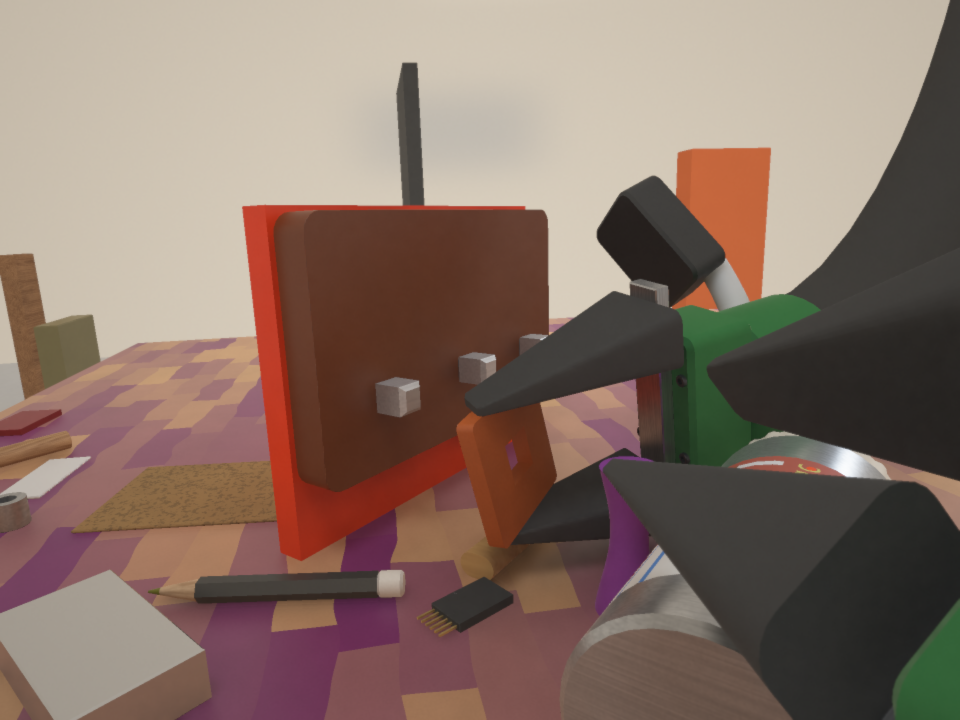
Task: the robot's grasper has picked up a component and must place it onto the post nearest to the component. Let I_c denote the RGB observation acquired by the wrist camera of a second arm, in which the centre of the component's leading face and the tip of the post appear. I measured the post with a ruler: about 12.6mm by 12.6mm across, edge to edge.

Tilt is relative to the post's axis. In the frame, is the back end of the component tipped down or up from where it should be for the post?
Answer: up

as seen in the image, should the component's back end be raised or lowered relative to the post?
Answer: it should be lowered.

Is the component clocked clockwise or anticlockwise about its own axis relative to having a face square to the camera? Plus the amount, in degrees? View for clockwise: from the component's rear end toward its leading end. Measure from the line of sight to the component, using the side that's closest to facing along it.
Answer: anticlockwise, 30°

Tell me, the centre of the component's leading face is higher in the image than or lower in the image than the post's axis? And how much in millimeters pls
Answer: lower, 14.6 mm

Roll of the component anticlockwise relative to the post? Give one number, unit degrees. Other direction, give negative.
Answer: 11

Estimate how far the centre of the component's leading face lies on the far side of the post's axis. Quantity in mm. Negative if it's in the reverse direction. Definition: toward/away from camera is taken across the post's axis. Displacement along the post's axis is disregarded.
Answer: 9.7

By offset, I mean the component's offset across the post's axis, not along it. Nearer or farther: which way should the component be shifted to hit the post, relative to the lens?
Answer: Nearer
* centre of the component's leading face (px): (503,454)
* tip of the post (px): (413,399)
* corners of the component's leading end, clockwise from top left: (454,426), (517,369), (543,476), (489,549)
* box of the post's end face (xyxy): [405, 386, 420, 412]
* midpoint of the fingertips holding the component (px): (481,471)
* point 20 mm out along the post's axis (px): (451,406)
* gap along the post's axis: 41.6 mm
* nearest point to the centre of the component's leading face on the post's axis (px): (497,413)
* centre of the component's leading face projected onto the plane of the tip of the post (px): (420,436)
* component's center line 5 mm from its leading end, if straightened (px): (514,457)
